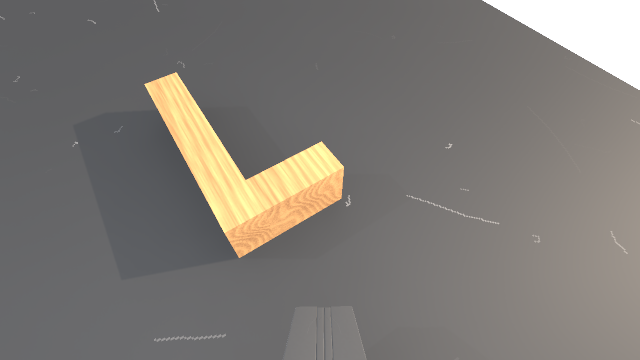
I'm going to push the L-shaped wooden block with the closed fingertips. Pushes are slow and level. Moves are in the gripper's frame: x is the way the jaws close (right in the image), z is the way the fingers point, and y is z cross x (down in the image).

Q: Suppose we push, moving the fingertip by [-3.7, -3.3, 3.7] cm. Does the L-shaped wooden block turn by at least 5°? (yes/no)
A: yes
